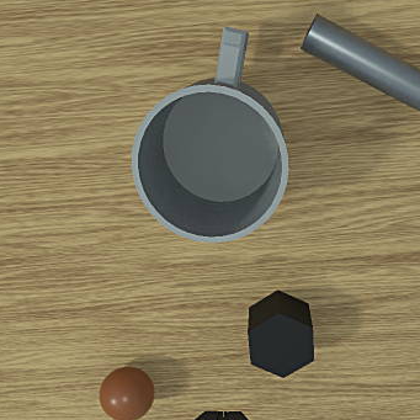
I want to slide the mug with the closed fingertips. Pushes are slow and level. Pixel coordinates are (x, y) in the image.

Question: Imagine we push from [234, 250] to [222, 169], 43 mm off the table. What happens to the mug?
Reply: It slides along with almost no turn.
